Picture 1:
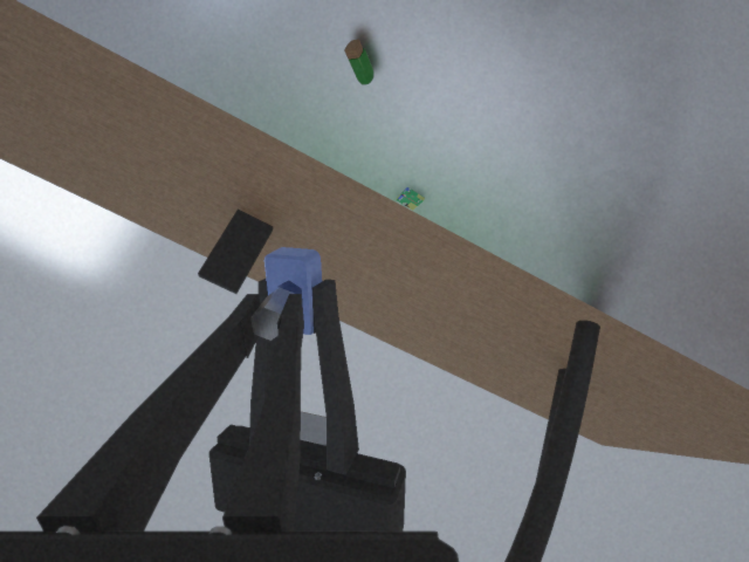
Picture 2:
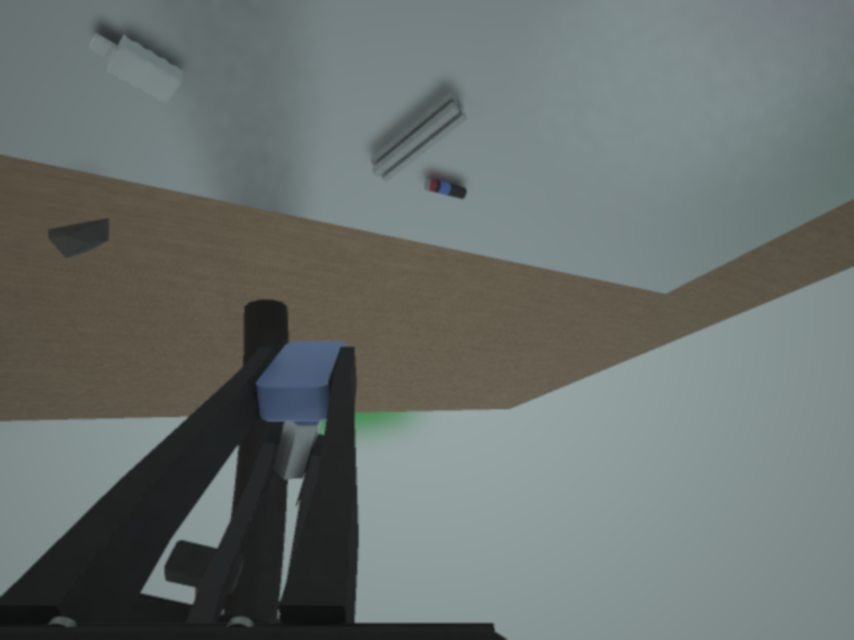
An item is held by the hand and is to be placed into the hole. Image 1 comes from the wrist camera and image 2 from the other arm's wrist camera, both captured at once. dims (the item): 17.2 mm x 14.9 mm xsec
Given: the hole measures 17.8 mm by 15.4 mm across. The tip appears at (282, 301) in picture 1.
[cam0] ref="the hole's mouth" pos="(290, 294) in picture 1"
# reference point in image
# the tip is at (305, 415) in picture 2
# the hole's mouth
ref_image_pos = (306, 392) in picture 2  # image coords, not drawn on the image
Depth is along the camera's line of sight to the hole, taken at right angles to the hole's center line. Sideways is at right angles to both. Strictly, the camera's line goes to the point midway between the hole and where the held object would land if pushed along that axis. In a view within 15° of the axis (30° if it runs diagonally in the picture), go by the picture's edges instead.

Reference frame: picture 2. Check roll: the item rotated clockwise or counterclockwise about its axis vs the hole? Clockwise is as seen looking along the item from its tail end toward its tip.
Counterclockwise
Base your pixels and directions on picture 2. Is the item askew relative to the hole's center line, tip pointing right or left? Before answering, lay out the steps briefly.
Tip at (305, 415)
30 mm back along its center line: (291, 464)
If it were straight, that would be at (309, 470)
The difference has a component of 17.7 px left
At about 2.15 px/mm, that's 17.7 / 2.15 = 8.2 mm
Its tail end leans asin(8.2 / 30) = 16° that way, so its tip points right
So: Right
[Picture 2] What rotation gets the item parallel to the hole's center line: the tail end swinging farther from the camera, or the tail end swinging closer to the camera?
Closer
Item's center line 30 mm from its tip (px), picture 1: (268, 322)
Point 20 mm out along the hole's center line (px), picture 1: (272, 308)
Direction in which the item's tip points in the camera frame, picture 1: [0.01, -0.28, 0.96]
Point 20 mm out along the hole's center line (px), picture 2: (309, 431)
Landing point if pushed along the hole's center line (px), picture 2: (302, 392)
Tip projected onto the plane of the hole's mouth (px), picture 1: (292, 293)
